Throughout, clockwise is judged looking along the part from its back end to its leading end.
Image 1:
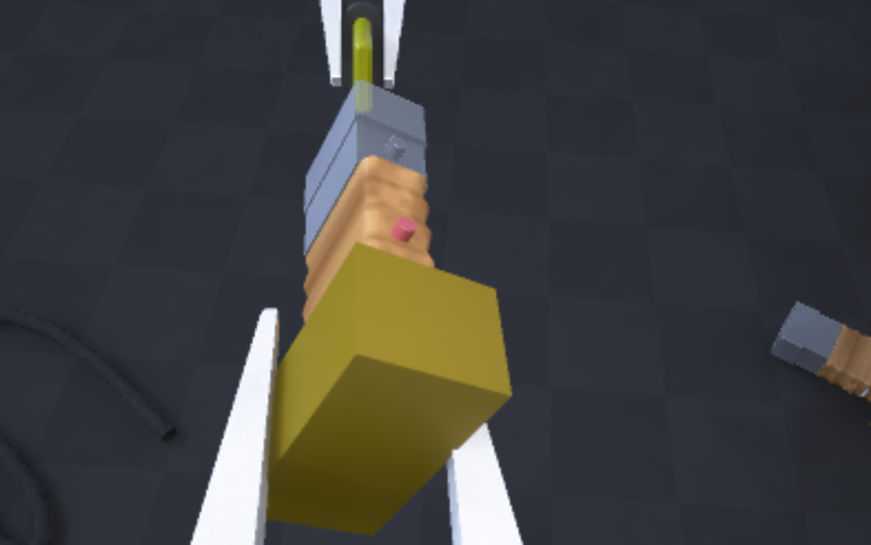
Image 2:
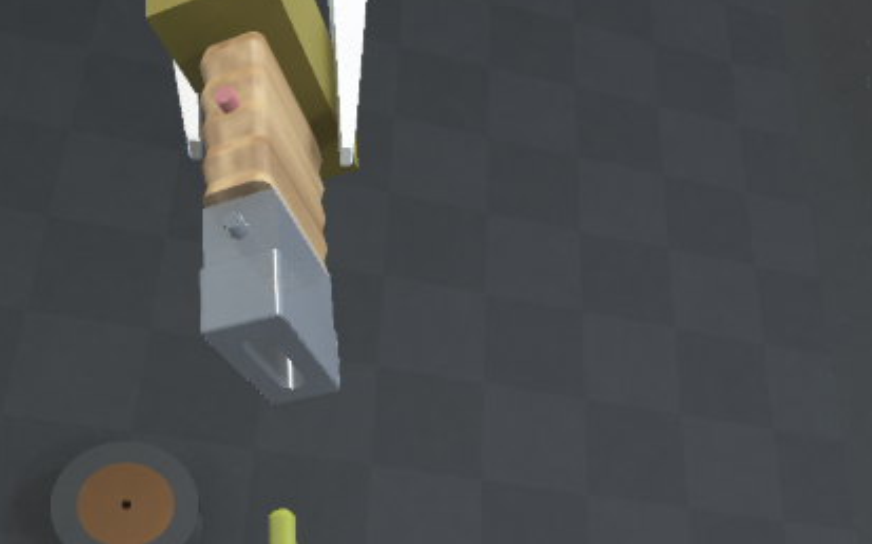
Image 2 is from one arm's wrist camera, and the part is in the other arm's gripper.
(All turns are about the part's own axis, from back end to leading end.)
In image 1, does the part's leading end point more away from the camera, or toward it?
Away
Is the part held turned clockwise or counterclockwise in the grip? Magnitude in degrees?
Clockwise, 24°
